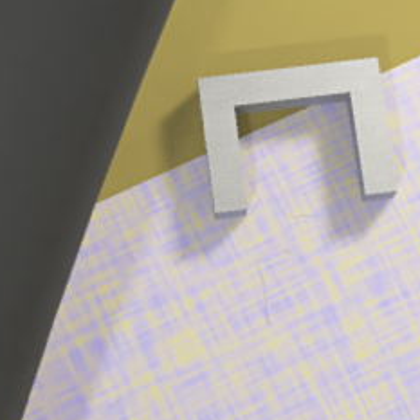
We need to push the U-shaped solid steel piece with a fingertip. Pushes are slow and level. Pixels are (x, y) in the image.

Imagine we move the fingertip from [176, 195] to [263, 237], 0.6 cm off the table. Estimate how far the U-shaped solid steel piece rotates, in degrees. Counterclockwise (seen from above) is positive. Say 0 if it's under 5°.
27
